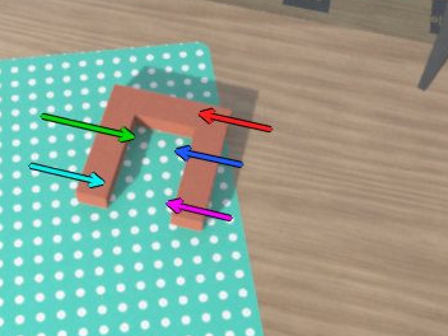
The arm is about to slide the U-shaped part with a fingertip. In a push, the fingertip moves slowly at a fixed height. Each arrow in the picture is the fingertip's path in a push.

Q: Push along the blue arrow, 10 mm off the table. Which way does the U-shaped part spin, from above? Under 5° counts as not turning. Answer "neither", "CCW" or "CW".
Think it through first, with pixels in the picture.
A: The push goes from (240, 164) to (178, 151).
In the picture, it goes mostly left.
The center of mass is at (158, 146).
The push's line passes through the center of mass.
Pushing left, through the center of mass, slides it with almost no turn.
Answer: neither
